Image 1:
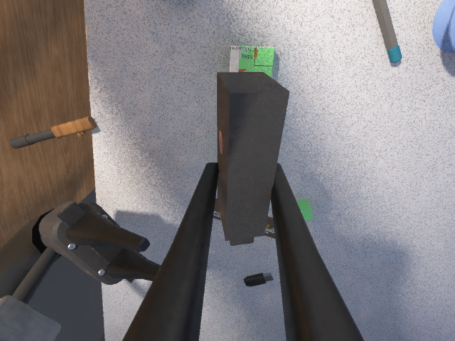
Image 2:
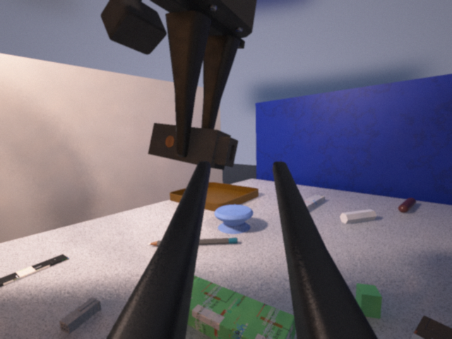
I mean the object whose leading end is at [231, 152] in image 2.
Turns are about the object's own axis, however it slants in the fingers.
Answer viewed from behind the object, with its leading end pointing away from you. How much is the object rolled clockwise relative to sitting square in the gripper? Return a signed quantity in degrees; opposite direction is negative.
-13
